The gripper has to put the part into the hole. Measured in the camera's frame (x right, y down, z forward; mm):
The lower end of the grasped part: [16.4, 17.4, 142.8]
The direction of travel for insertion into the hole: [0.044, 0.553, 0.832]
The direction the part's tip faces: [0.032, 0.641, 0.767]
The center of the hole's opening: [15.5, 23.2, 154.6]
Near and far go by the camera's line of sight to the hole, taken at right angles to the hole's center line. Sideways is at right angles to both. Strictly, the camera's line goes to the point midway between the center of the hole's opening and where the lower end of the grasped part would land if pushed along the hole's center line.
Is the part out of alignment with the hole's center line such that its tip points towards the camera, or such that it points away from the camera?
Towards
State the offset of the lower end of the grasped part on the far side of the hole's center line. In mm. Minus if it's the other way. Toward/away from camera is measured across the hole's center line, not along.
-1
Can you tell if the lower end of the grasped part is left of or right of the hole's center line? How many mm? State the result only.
2 mm right
